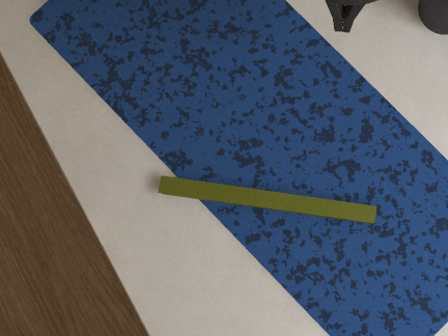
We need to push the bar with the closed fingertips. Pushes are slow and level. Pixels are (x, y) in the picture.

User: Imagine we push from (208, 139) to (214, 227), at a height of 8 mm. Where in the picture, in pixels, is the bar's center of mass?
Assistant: (268, 200)

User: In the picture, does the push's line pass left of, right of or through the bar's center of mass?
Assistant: Left of it

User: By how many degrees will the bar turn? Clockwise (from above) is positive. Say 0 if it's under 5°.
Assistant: -26
